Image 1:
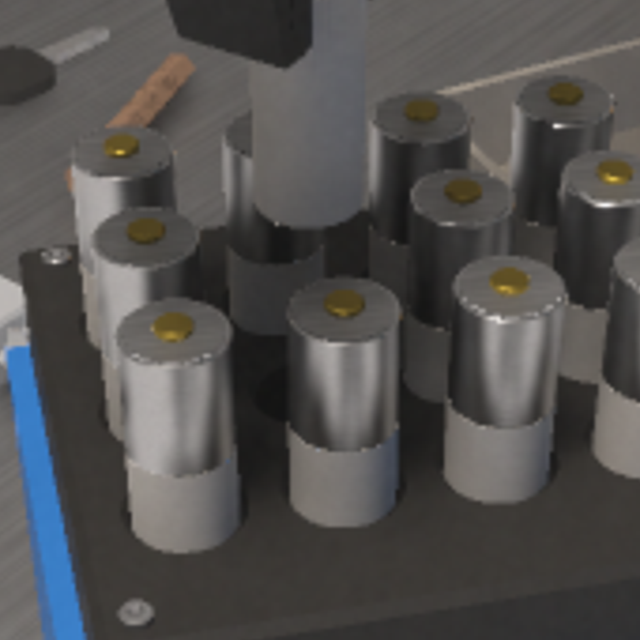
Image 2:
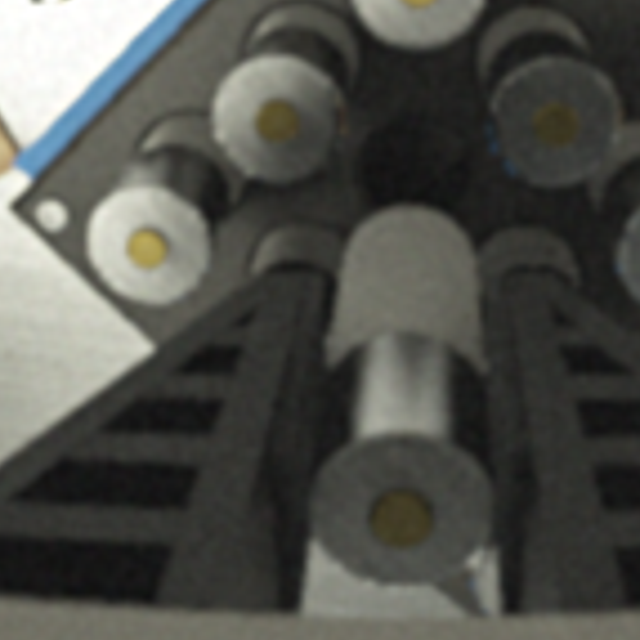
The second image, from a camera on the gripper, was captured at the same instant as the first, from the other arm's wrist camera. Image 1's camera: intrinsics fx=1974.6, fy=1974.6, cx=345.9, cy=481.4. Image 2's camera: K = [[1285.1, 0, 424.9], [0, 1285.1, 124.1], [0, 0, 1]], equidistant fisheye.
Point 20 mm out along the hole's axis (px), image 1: (307, 272)
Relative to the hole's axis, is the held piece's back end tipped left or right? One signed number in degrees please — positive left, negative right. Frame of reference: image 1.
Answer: 0
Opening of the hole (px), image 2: (416, 173)
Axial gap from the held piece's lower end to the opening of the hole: 32.0 mm
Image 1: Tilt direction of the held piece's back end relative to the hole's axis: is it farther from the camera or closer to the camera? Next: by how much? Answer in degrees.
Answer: 0°
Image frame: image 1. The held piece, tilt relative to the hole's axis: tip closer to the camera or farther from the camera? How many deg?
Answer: 0°
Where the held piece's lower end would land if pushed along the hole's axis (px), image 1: (310, 392)
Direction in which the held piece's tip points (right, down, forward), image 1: [-0.01, 0.75, 0.66]
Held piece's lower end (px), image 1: (308, 200)
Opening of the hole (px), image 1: (308, 388)
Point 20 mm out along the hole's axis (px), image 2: (415, 224)
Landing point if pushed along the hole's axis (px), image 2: (412, 178)
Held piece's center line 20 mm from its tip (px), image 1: (308, 63)
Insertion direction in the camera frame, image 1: [-0.01, 0.75, 0.66]
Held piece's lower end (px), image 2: (409, 267)
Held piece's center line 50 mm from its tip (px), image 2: (401, 514)
